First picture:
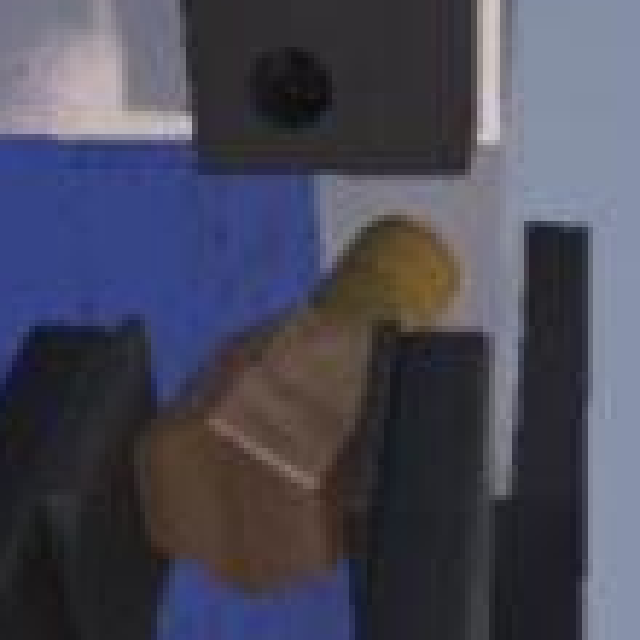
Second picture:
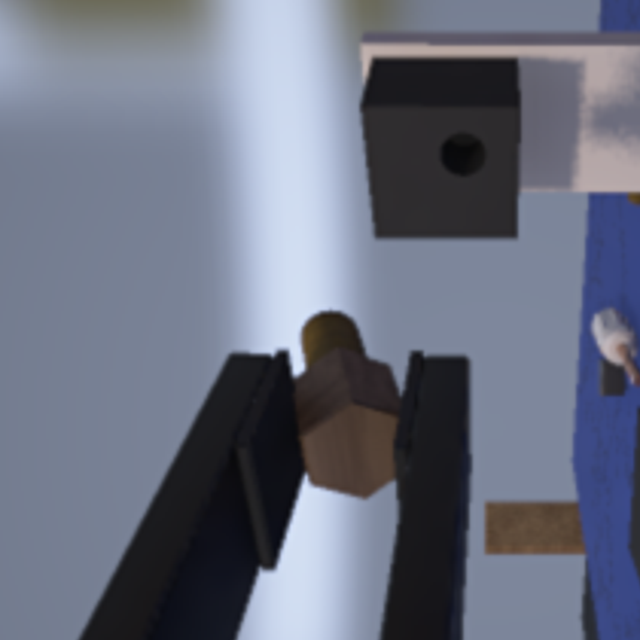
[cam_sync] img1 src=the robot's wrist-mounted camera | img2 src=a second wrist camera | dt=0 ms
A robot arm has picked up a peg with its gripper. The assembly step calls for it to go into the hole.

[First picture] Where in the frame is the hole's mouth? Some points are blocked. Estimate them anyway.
[290, 88]
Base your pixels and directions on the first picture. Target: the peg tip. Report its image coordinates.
[405, 267]
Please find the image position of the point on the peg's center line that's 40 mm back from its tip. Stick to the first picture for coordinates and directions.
[230, 512]
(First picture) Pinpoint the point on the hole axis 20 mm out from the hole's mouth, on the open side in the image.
[264, 123]
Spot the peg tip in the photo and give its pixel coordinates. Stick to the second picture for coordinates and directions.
[330, 337]
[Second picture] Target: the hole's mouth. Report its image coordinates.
[462, 154]
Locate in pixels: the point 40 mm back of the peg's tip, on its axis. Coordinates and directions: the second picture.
[358, 451]
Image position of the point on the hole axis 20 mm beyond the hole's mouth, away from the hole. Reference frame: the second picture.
[461, 194]
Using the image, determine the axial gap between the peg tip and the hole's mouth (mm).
74.5 mm
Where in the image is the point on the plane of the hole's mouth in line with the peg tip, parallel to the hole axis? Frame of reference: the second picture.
[369, 153]
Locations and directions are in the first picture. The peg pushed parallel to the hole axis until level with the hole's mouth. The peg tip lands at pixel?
[459, 93]
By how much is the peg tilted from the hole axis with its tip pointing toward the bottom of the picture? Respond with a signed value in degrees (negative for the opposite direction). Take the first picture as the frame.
-11.4
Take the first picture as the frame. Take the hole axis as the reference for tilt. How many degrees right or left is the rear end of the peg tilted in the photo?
15.3° left.
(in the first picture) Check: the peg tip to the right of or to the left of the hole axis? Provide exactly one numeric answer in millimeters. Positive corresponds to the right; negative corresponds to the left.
24.0
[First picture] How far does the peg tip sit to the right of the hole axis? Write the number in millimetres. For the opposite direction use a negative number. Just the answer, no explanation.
24.0
